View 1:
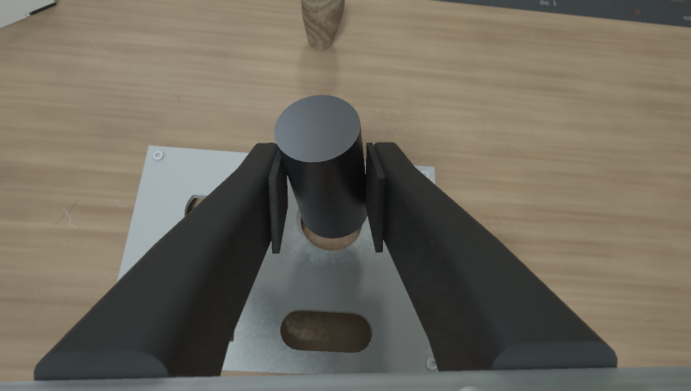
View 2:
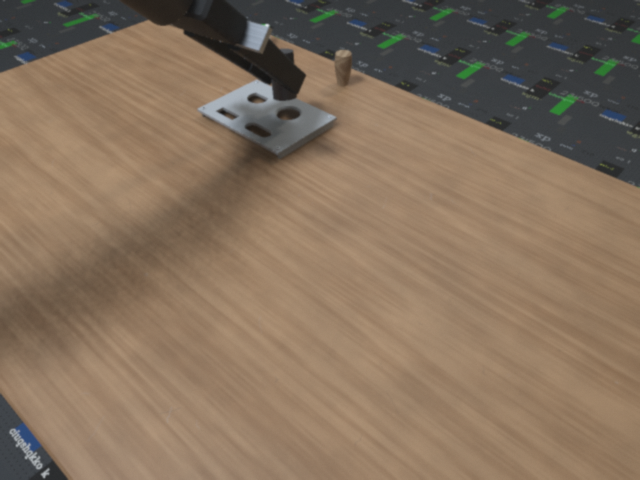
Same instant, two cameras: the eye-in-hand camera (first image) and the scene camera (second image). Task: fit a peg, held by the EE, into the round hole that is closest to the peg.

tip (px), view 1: (334, 208)
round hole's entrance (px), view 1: (331, 219)
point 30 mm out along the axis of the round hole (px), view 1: (337, 190)
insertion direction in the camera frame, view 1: [-0.09, 0.42, 0.90]
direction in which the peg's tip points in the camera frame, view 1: [0.10, 0.53, 0.84]
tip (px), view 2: (285, 97)
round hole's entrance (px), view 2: (288, 112)
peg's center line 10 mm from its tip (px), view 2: (284, 88)
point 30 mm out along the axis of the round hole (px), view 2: (287, 88)
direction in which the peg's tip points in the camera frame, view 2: [0.05, 0.85, 0.52]
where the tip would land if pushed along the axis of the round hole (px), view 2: (286, 113)
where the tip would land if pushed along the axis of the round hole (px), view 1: (330, 226)
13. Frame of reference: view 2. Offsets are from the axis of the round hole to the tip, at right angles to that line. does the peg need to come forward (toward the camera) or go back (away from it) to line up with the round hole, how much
back, 2 mm
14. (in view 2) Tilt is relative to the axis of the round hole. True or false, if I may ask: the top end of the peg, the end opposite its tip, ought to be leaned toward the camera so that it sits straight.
True
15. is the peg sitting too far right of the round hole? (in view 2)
no
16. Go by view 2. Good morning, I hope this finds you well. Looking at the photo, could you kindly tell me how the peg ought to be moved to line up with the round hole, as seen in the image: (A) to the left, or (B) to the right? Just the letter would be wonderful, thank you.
B
